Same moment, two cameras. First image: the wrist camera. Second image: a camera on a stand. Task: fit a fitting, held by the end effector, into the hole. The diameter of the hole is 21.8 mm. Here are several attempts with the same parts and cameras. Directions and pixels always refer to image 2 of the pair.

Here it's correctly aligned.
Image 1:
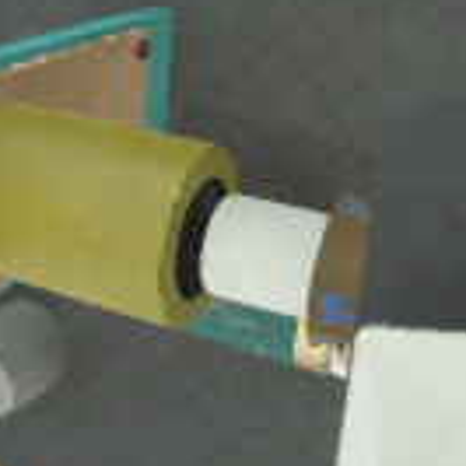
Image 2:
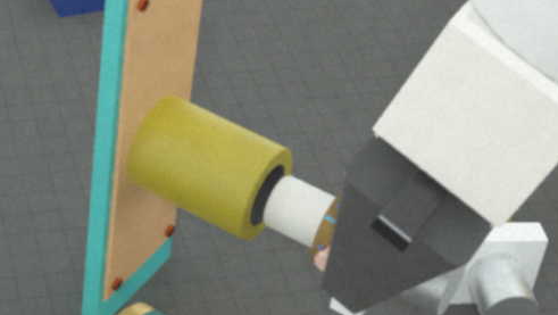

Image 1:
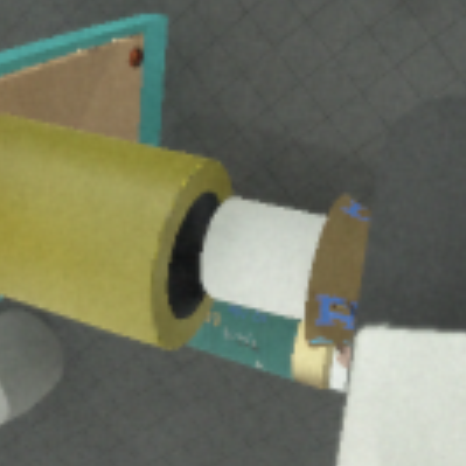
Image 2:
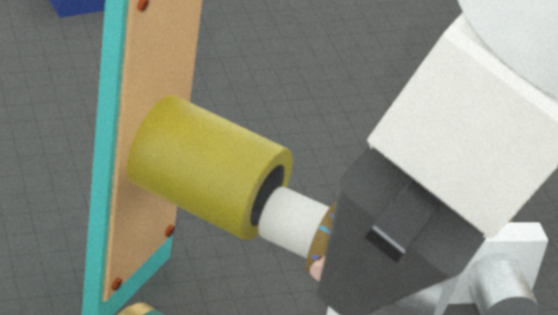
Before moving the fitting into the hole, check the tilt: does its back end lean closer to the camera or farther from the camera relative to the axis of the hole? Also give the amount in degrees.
0 deg
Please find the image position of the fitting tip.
(271, 211)
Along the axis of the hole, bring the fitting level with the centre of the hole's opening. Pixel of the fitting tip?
(265, 208)
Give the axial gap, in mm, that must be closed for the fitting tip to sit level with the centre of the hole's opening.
2.4 mm
